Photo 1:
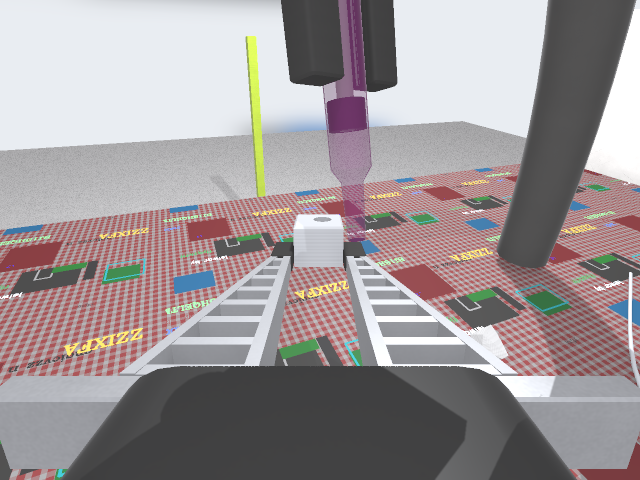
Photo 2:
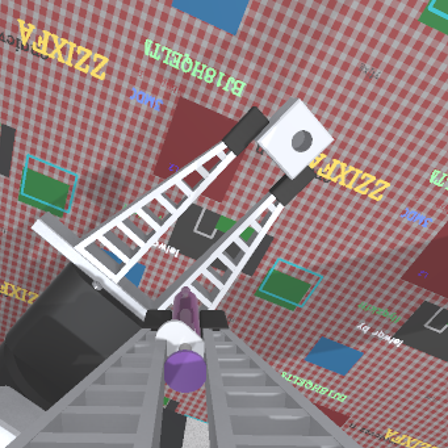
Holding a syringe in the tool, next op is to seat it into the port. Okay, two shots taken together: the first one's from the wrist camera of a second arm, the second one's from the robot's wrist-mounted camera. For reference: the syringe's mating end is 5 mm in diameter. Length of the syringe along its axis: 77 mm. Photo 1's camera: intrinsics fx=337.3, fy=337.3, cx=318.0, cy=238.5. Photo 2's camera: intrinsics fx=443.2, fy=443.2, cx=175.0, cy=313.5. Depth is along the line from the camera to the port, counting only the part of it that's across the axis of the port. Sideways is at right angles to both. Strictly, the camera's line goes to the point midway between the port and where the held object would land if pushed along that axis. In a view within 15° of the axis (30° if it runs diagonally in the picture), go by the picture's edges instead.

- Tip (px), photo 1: (356, 239)
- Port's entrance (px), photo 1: (322, 219)
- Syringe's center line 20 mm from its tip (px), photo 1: (349, 149)
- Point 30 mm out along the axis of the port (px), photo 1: (322, 148)
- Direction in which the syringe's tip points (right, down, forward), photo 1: [0.10, 0.97, 0.21]
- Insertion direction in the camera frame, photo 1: [0.00, 0.95, 0.33]
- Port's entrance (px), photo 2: (301, 141)
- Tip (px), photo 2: (185, 291)
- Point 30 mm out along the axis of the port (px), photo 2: (323, 151)
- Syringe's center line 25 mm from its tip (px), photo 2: (185, 309)
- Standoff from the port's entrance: 14.9 mm
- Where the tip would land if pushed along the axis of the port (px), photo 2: (186, 277)
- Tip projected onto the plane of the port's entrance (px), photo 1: (354, 297)
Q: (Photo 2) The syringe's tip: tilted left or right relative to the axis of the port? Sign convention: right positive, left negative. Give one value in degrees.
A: -4.1
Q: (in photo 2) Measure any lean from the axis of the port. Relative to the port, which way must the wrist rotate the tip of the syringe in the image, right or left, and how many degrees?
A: Right, 4.1 degrees
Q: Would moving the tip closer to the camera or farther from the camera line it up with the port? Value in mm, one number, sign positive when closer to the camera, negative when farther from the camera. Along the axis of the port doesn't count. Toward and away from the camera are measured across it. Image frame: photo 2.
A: 33.1
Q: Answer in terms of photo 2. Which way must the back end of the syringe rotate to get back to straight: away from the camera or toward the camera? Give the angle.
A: Away from the camera, 8.2°
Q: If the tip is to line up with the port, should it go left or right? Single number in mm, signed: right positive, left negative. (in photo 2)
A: 62.2
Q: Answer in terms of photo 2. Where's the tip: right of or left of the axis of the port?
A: Left
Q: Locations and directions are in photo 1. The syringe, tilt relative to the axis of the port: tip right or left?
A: Right
